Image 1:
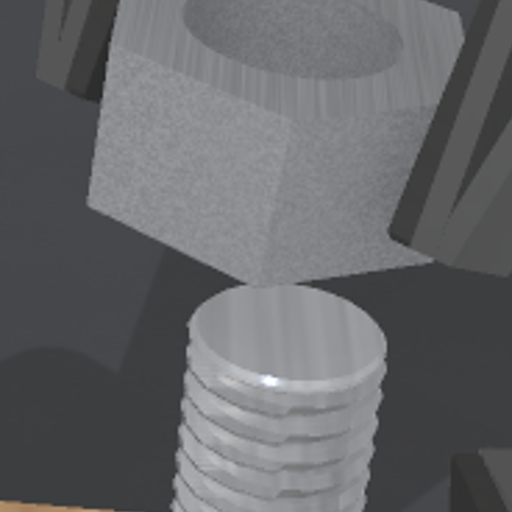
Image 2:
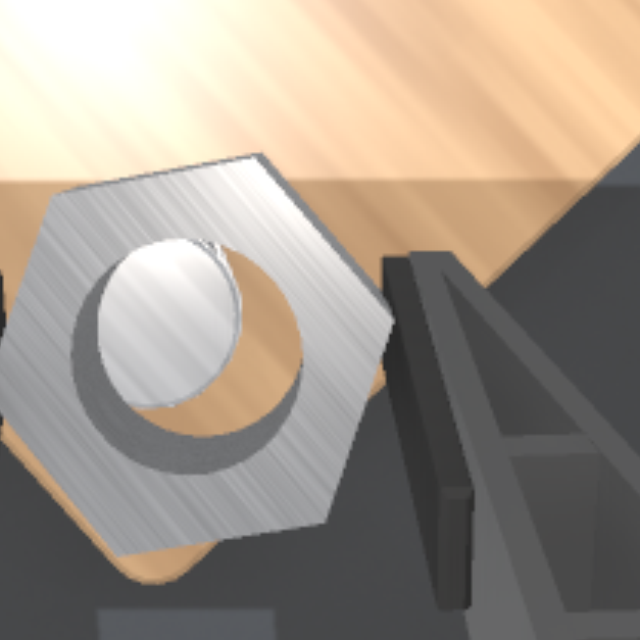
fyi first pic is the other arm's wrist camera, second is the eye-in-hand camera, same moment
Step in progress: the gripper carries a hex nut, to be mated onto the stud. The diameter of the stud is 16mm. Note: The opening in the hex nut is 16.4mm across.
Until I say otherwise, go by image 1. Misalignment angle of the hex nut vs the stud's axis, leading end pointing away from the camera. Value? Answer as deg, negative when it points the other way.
2.8

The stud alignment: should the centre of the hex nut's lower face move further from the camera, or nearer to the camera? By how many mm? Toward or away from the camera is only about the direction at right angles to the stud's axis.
2 mm nearer

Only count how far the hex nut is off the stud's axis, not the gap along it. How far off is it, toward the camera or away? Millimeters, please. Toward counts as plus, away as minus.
-2 mm
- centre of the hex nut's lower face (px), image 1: (259,186)
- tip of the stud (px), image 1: (288,329)
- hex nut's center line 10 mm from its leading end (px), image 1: (283,71)
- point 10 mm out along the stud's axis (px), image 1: (302,217)
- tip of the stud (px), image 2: (150,317)
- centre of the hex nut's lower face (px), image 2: (200,330)
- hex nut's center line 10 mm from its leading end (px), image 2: (190,349)
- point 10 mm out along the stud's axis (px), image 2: (148,332)
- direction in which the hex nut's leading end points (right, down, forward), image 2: [0.11, 0.07, 0.99]
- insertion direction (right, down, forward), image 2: [0.02, 0.08, 1.00]
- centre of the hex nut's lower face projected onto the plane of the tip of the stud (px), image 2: (198,313)
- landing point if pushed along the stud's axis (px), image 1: (246,309)

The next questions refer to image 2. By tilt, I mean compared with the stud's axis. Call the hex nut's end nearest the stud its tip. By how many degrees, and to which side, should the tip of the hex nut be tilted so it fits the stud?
5.4° to the left

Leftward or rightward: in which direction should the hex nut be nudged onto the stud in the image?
Leftward

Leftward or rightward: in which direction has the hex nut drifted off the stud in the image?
Rightward
